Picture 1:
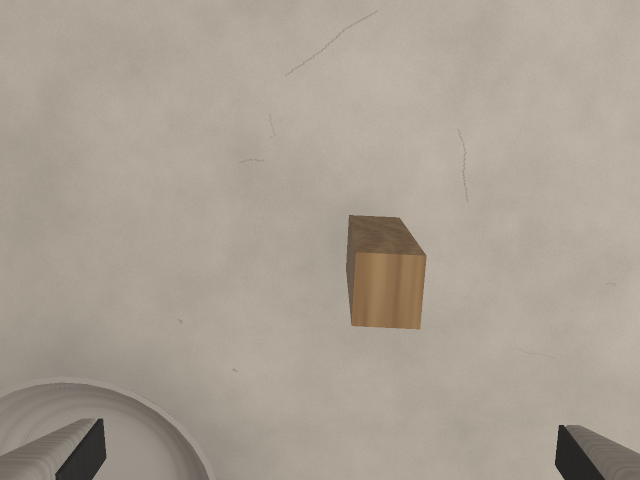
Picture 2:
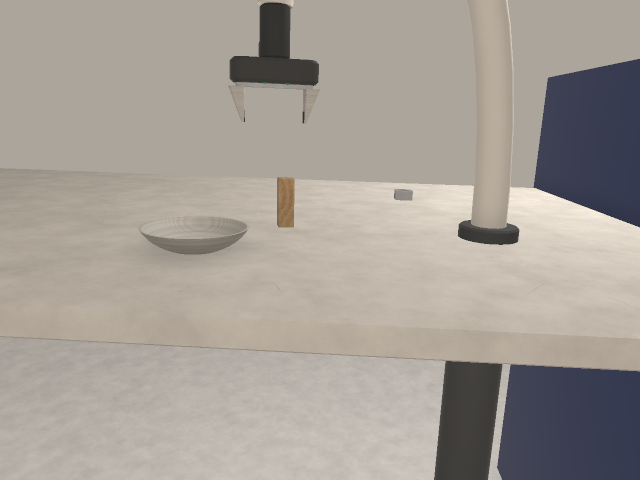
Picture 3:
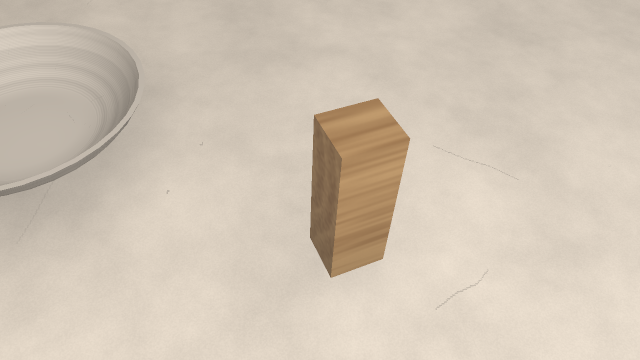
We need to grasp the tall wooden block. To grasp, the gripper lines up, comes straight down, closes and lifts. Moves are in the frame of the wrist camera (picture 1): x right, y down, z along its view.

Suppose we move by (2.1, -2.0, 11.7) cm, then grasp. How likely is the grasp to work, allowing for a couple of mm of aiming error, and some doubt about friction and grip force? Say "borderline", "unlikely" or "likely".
likely
